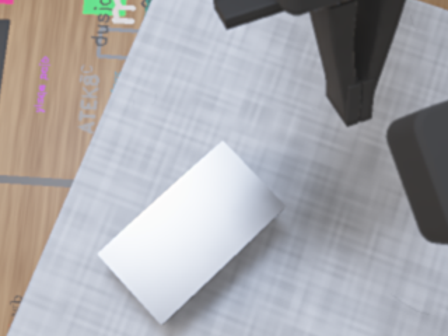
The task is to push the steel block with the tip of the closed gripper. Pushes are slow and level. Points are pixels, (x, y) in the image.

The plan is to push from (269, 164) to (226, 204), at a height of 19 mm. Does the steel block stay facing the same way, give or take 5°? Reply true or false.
true
